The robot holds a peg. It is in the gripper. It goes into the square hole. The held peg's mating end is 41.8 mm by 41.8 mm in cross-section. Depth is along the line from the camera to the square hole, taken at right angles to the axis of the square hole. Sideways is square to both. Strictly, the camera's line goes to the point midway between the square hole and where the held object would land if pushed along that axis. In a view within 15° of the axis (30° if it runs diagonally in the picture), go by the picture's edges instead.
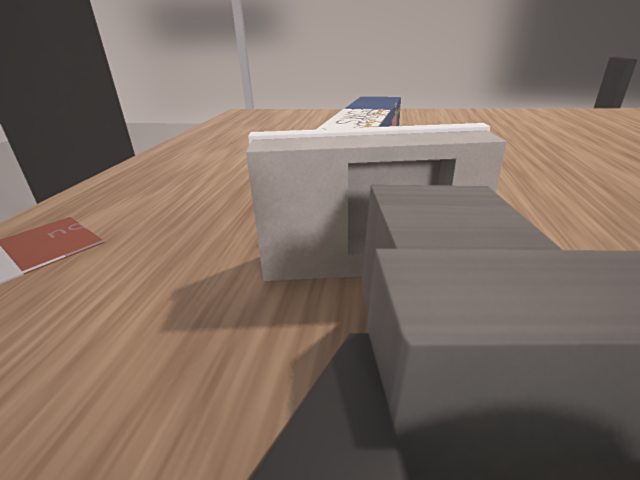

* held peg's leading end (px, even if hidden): (419, 235)
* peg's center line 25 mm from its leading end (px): (440, 273)
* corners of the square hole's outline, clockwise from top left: (348, 163), (456, 158), (442, 250), (348, 255)
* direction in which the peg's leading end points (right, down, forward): [-0.04, -0.48, 0.87]
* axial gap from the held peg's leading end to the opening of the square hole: 1.91 cm
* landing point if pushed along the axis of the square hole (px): (407, 213)
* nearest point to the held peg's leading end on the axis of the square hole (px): (409, 231)

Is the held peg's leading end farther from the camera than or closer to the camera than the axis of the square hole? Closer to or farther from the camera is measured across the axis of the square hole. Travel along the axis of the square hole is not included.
farther

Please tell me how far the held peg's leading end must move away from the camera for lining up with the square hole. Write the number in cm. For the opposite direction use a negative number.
-0.36

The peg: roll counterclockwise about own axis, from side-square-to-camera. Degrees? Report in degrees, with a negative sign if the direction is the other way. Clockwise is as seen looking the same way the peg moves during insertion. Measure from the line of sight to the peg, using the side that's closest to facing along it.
-32.9

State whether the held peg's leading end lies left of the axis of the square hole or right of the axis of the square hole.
right

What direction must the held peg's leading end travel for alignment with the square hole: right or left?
left

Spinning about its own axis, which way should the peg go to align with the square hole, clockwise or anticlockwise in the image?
It should go anticlockwise.
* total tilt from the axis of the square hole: 0.0 degrees
